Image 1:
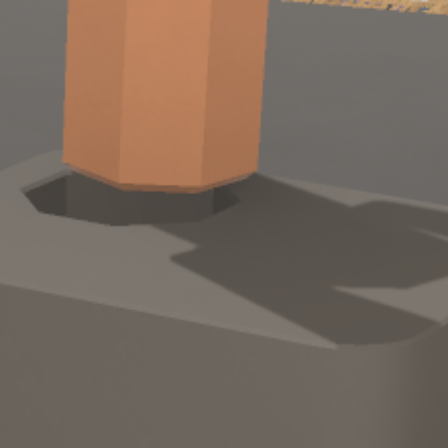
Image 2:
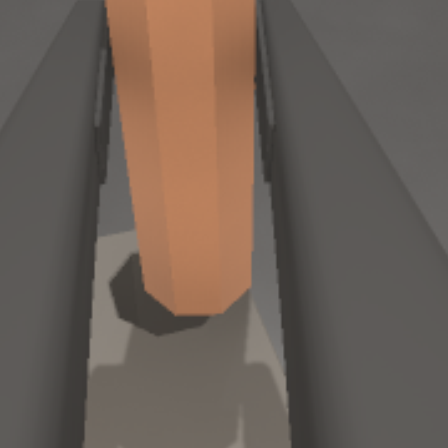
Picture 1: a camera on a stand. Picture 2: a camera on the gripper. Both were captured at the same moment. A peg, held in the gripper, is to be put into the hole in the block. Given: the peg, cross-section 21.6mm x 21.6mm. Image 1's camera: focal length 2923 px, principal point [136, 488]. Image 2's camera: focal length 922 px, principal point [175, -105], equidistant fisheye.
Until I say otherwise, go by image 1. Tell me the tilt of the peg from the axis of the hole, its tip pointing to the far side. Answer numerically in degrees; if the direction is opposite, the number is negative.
4

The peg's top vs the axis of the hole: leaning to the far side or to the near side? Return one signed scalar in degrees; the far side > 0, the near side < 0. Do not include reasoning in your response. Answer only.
-4

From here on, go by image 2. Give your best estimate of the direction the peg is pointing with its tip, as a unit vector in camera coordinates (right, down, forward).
[0.05, 0.83, 0.55]

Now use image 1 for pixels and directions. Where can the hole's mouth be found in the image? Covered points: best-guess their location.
[129, 195]

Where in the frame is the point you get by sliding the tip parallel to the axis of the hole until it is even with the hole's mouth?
[159, 180]

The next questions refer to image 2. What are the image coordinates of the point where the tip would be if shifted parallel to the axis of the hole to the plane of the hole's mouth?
[197, 279]

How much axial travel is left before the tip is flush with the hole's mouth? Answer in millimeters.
2.1 mm

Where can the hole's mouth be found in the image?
[165, 287]

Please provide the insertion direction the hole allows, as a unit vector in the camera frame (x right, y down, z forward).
[0.02, 0.87, 0.50]

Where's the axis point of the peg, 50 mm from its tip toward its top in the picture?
[188, 113]

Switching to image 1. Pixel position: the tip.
[159, 162]

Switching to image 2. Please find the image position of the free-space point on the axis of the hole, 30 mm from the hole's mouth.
[161, 194]

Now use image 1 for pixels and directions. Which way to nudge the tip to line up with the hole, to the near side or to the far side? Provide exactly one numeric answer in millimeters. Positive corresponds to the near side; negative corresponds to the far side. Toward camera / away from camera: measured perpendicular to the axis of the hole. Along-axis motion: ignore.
6.2

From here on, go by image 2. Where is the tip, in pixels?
[197, 273]

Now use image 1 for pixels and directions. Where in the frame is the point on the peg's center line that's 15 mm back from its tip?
[166, 33]

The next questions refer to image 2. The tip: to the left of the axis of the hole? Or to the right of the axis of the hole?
Right

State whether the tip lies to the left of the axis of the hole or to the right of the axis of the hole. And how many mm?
Right, 6.7 mm

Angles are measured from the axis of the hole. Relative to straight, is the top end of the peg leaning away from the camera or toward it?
It leans 4 degrees toward the camera.

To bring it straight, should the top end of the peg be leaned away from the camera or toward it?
Lean it 4 degrees away from the camera.

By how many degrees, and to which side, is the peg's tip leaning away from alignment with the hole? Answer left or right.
2 degrees, right

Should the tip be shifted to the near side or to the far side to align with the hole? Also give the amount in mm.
Near side, 2.0 mm
